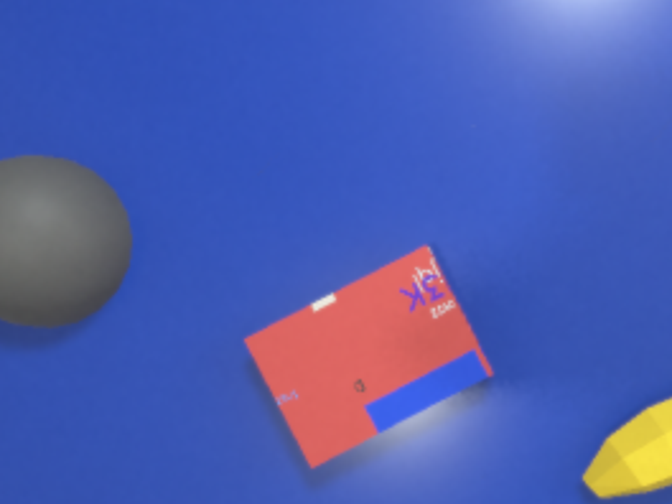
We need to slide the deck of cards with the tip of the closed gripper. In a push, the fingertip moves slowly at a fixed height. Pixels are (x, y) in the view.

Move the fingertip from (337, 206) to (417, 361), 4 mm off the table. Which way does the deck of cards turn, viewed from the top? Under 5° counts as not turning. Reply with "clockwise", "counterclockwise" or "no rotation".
clockwise
